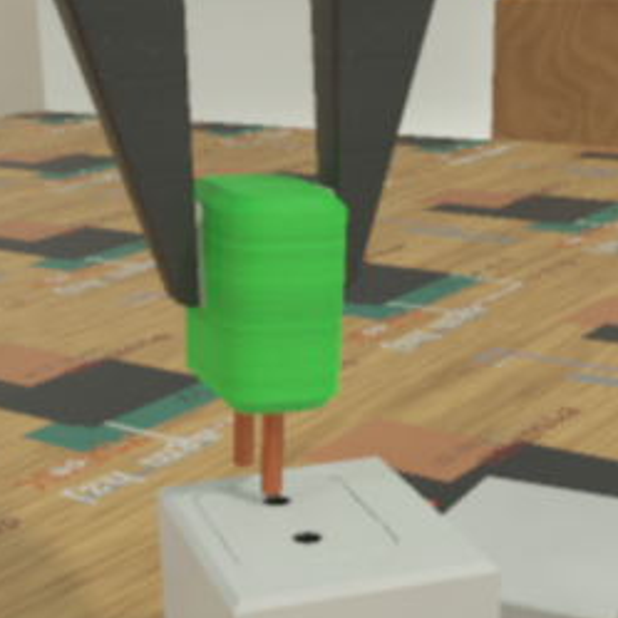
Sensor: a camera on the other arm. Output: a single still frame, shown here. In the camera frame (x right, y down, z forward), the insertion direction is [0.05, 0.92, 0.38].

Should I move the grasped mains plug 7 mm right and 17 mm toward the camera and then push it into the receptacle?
Not yet. Tilt the grasped mains plug's top 3° left and 3° toward the camera, pivoting on its bottom. Then make that move, and push it straight in.

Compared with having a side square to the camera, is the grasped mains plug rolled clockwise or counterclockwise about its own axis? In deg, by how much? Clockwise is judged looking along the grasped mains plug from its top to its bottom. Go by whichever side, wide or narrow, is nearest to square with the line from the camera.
counterclockwise, 18°

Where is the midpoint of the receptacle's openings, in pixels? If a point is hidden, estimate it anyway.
(291, 518)

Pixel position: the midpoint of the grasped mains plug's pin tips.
(256, 478)

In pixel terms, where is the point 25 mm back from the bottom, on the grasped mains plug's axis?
(259, 357)

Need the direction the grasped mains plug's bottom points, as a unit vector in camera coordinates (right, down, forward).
[-0.01, 0.94, 0.33]

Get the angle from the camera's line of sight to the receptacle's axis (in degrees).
67°

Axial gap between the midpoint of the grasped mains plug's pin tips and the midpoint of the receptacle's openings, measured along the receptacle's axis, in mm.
2 mm

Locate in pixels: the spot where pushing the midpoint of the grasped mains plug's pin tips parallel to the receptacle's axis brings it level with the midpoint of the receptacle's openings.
(257, 486)

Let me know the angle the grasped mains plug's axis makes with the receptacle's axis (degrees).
5°
